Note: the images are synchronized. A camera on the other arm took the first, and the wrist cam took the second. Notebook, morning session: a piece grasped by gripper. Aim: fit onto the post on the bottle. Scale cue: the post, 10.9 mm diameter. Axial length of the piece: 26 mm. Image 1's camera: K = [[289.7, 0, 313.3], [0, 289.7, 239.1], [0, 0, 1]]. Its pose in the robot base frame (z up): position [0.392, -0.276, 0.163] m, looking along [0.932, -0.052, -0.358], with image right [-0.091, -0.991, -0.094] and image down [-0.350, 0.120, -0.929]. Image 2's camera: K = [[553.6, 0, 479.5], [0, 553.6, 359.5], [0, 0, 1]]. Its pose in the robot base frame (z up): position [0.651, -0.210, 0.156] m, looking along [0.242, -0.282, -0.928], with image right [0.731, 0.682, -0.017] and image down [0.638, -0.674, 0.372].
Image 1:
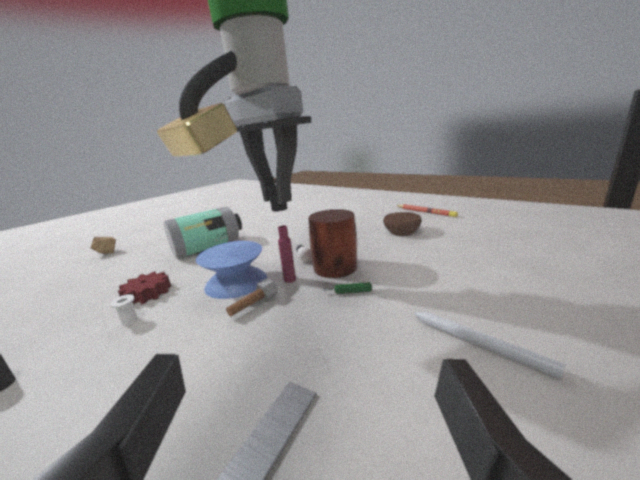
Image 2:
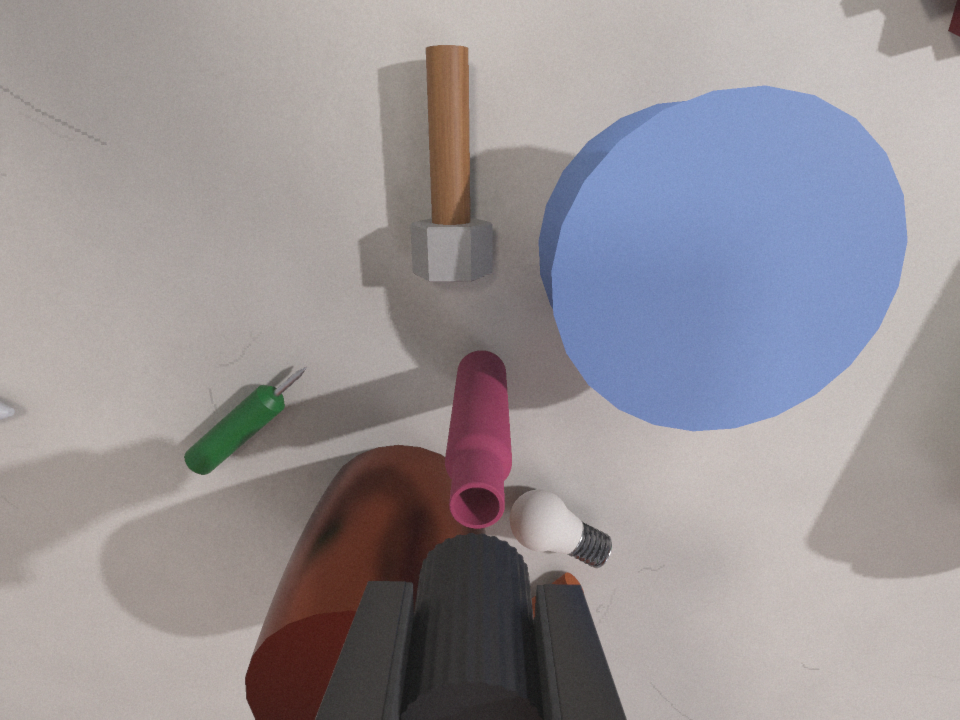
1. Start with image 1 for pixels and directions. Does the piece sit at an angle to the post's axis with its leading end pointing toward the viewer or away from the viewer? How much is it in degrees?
1° toward
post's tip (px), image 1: (282, 226)
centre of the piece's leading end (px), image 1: (279, 209)
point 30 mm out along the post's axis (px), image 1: (278, 199)
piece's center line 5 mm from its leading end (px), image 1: (279, 205)
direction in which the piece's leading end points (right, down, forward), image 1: [0.10, 0.93, 0.35]
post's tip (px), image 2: (476, 506)
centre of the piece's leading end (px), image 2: (474, 577)
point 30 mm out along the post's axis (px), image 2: (472, 633)
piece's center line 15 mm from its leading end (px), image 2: (472, 657)
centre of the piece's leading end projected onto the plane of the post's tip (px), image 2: (477, 504)
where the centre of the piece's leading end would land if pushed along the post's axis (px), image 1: (282, 226)
